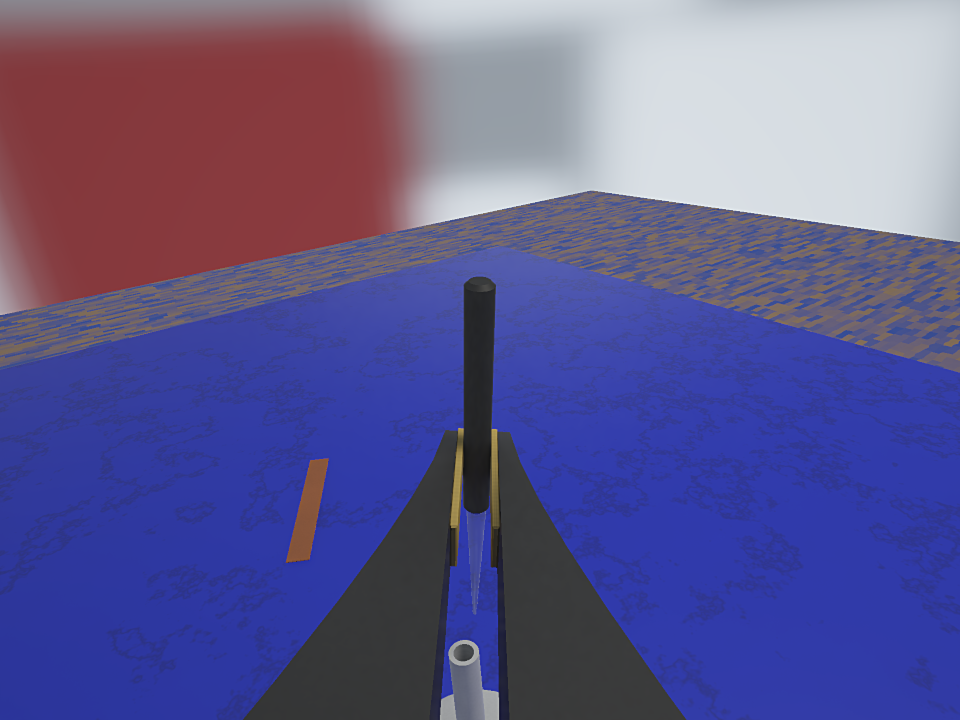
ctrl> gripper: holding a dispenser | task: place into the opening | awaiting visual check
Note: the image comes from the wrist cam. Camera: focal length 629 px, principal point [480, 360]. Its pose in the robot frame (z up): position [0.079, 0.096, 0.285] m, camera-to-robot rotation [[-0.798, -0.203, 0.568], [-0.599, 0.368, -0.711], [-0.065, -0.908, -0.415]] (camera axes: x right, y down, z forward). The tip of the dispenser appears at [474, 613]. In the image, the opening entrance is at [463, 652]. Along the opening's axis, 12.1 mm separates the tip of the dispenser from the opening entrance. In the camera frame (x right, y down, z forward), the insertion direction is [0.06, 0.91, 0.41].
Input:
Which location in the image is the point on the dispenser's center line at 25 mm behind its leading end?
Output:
[475, 550]

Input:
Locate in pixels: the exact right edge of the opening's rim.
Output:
[474, 651]

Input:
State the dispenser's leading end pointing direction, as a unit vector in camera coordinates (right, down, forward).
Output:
[-0.01, 0.87, 0.50]

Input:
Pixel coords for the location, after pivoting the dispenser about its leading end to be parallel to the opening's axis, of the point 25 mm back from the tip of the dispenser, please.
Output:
[468, 543]

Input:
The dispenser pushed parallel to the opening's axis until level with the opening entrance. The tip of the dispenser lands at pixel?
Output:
[477, 643]

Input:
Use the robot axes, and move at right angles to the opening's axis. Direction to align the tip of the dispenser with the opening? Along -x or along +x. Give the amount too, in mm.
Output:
+x, 1.4 mm

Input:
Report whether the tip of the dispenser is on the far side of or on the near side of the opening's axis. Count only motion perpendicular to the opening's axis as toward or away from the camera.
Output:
far side

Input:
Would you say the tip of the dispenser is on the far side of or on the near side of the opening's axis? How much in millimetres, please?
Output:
far side, 2.6 mm

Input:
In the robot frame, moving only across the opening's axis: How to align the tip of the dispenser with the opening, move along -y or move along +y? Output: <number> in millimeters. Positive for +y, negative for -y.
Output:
+4.7

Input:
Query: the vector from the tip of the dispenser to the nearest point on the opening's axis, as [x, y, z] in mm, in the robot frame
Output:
[1.4, 4.7, 0.0]

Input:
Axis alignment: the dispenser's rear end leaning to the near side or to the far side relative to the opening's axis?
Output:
near side

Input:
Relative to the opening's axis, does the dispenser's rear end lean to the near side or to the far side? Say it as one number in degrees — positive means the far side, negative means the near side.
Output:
-6

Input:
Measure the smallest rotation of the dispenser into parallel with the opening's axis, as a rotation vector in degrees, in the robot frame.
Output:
[2, 7, 0]

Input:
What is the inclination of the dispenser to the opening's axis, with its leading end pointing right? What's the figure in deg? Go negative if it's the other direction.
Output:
-4

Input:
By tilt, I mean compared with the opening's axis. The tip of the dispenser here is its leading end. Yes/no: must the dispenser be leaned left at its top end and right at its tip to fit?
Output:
yes
